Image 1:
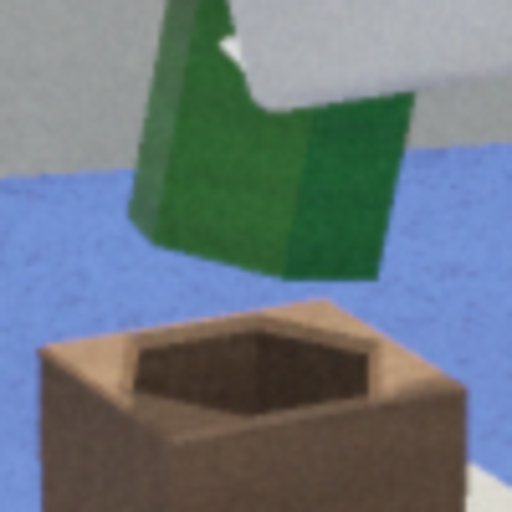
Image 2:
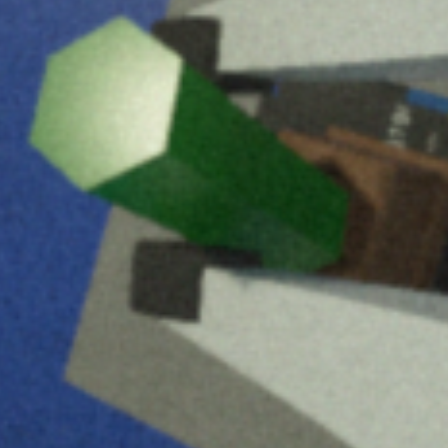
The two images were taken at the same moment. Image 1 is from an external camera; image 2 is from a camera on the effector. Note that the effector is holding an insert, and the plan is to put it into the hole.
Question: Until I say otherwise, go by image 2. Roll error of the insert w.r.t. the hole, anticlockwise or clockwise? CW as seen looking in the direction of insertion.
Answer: Anticlockwise
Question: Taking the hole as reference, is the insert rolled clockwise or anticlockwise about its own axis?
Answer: Anticlockwise
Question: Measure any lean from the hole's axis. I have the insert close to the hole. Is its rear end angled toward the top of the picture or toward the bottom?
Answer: Top
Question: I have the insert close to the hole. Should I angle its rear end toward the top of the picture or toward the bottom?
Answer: Bottom
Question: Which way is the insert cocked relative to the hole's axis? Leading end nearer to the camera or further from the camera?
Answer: Further
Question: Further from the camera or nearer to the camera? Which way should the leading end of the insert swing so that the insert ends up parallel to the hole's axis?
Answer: Nearer
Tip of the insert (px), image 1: [251, 249]
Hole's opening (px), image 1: [252, 364]
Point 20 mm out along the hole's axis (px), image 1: [252, 105]
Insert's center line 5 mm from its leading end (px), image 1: [264, 183]
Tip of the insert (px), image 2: [293, 220]
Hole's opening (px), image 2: [315, 220]
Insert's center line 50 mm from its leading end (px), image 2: [137, 122]
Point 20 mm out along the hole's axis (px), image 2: [263, 221]
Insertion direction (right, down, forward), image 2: [0.48, 0.09, 0.87]
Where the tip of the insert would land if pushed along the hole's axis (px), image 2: [315, 220]
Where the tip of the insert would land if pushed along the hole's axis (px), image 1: [251, 363]
